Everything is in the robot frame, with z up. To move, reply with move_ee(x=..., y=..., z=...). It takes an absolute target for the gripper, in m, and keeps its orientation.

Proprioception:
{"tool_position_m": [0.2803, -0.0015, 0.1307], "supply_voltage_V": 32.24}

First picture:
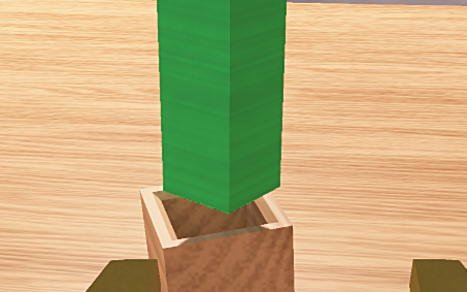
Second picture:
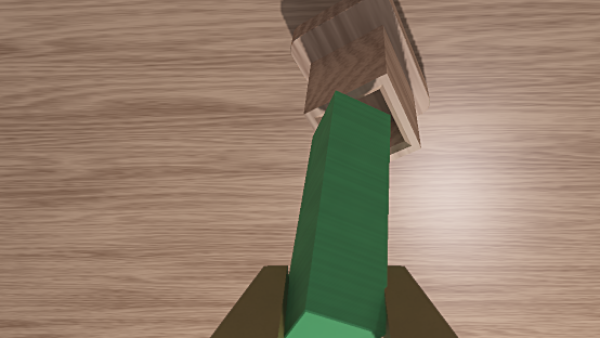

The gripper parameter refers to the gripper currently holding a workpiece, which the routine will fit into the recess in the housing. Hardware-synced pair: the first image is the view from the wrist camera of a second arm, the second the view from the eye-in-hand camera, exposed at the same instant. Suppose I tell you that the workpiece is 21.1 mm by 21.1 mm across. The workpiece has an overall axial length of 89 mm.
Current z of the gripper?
0.1307 m
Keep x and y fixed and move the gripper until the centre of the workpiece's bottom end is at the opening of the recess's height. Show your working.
Now at [0.2803, -0.0015, 0.1307]
Move by [0.0000, 0.0000, -0.0098]
x: 0.2803 + 0.0000 = 0.2803
y: -0.0015 + 0.0000 = -0.0015
z: 0.1307 - 0.0098 = 0.1209
So: move_ee(x=0.2803, y=-0.0015, z=0.1209)
